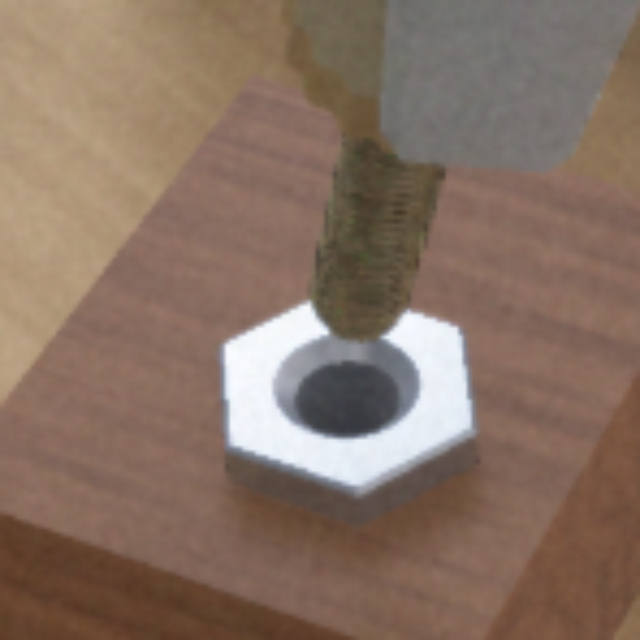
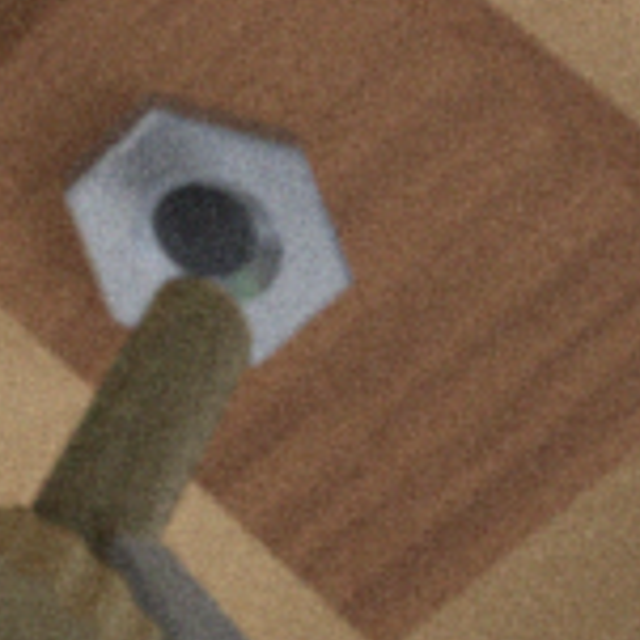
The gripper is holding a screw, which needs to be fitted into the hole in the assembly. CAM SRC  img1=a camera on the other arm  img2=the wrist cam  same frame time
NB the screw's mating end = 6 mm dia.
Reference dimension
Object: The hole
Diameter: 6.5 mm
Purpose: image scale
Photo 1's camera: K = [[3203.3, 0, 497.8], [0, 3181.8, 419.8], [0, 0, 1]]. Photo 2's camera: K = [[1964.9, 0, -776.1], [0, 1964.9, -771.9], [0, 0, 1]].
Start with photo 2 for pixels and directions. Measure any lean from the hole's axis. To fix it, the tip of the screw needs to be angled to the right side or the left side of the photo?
It needs to be angled to the left side.
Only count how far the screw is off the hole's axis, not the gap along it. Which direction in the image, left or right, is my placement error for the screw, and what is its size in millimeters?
Left, 1.3 mm
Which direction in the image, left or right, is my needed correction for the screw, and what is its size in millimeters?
Right, 1.3 mm
